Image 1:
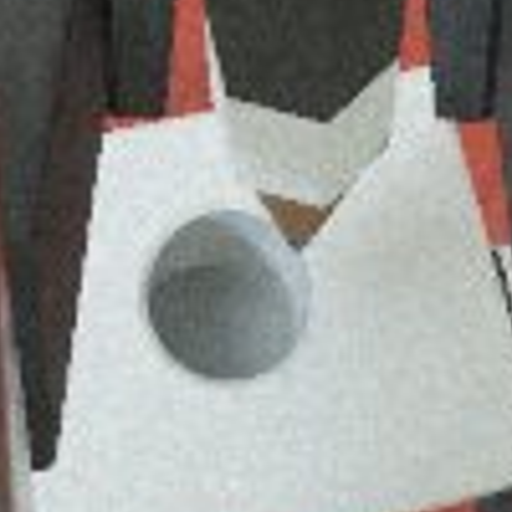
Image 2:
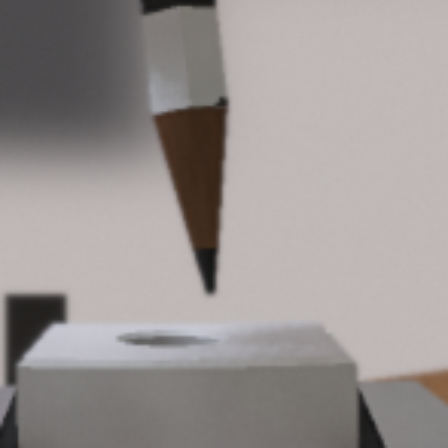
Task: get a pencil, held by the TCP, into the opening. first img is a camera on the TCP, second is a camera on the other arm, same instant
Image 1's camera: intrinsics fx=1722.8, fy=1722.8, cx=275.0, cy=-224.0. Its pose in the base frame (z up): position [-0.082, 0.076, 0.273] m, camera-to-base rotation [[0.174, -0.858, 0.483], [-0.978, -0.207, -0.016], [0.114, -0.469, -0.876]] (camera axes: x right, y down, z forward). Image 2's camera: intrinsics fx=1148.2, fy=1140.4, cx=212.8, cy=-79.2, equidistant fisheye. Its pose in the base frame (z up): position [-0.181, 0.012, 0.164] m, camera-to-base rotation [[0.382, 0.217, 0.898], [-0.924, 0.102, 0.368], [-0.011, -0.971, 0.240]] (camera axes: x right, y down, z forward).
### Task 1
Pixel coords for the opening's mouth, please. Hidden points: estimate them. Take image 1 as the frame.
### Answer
x=231, y=292

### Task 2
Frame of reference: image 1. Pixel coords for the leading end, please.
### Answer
x=299, y=244

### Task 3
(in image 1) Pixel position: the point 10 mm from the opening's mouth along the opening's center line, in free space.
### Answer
x=245, y=265

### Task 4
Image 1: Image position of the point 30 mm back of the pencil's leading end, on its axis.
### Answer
x=300, y=72

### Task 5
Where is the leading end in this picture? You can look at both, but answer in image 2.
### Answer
x=210, y=294

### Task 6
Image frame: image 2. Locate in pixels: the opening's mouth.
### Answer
x=171, y=337

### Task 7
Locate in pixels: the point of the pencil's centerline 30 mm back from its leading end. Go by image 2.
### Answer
x=184, y=58

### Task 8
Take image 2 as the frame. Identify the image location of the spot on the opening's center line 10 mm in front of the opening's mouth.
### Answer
x=170, y=256

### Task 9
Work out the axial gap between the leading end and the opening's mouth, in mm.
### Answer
5.1 mm

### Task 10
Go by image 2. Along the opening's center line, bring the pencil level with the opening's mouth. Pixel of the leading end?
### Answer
x=211, y=335

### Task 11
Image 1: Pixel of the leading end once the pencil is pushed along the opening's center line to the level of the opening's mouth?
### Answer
x=290, y=259

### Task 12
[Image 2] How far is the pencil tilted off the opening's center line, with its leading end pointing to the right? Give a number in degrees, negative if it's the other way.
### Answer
6

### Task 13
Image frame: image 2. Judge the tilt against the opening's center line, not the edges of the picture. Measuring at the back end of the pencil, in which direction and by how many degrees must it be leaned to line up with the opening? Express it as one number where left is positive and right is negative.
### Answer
-6°

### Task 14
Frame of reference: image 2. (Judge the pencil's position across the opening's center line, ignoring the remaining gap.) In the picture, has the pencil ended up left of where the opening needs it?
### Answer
No

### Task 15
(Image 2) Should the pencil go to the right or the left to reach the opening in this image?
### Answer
The left

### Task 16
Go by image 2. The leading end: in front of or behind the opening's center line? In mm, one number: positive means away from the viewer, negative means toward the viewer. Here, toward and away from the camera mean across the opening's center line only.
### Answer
1.4

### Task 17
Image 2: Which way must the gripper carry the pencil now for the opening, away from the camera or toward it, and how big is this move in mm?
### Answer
Toward the camera, 1.4 mm.

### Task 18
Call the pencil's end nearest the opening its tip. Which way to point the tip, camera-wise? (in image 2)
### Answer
Away from the camera.
